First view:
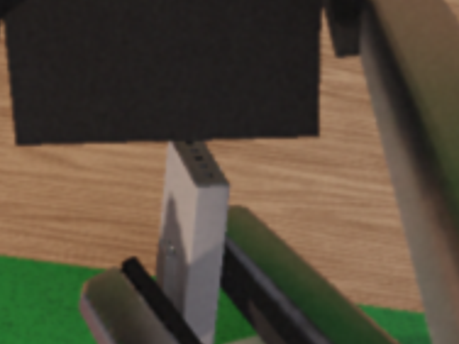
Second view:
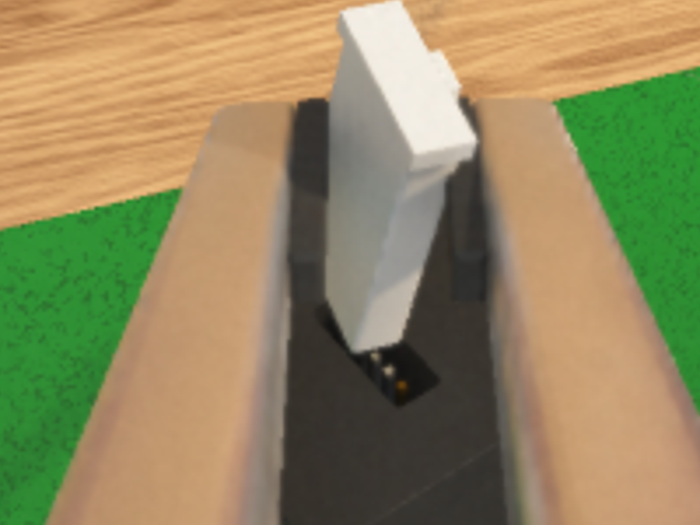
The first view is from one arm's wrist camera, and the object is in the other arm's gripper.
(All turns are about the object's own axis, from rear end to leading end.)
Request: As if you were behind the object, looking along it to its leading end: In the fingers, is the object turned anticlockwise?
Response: yes
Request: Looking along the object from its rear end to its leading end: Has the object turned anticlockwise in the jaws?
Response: yes
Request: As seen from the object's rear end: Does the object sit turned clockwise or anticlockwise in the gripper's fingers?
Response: anticlockwise
